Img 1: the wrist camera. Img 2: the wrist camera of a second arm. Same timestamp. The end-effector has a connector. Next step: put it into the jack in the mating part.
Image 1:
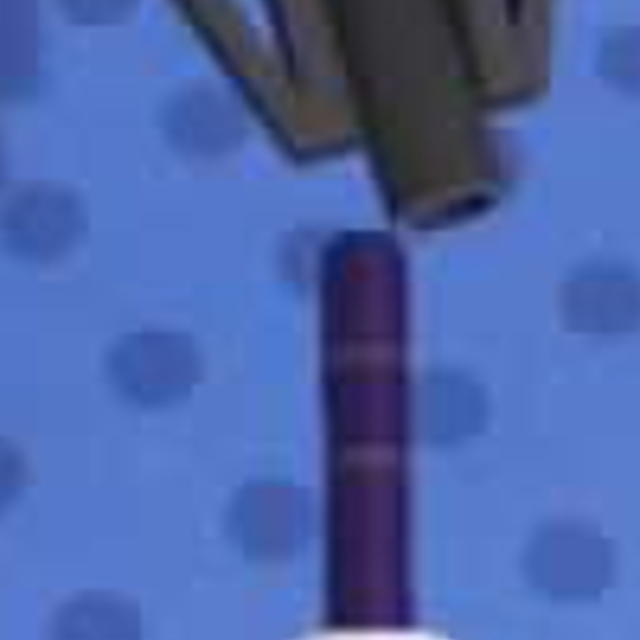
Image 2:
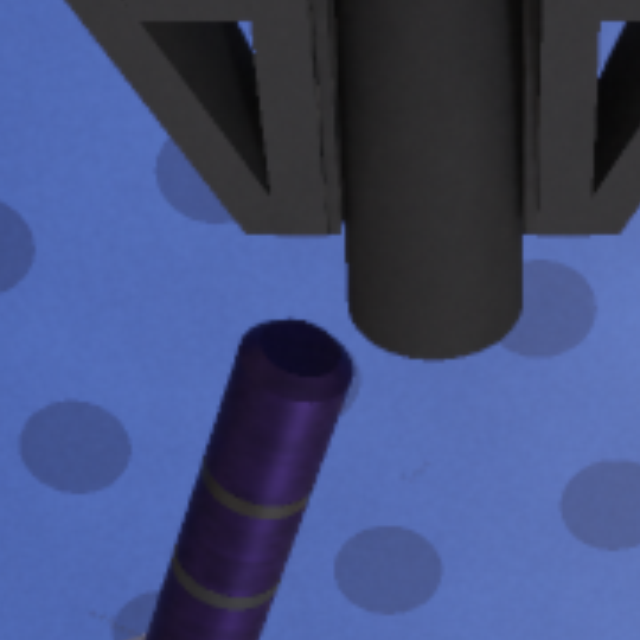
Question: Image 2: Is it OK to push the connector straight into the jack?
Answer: Not yet. Swing the connector's tail end 16° right, pivoting on its tip. Move the connector 7.3 mm right and 2.1 mm away from the camera. Then slide it straight in.

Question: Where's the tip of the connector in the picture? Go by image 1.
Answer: [363, 240]

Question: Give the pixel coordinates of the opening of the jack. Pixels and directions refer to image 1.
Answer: [450, 211]

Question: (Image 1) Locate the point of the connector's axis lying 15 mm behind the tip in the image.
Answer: [366, 440]

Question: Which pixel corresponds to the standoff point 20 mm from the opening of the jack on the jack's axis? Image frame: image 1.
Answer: [535, 463]

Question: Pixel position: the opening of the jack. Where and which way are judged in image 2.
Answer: [435, 301]

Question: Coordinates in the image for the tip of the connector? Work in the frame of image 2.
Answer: [300, 347]

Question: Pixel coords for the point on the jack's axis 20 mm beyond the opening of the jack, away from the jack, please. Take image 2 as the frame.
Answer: [439, 559]

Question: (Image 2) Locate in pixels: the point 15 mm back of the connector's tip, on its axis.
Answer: [236, 537]

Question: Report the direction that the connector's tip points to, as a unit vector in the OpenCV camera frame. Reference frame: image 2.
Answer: [0.28, -0.74, -0.61]

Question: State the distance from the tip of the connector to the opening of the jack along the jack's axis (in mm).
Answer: 1.1

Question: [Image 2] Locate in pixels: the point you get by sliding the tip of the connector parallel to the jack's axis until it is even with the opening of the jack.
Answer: [299, 332]

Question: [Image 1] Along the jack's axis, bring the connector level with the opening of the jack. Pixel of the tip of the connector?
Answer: [359, 226]
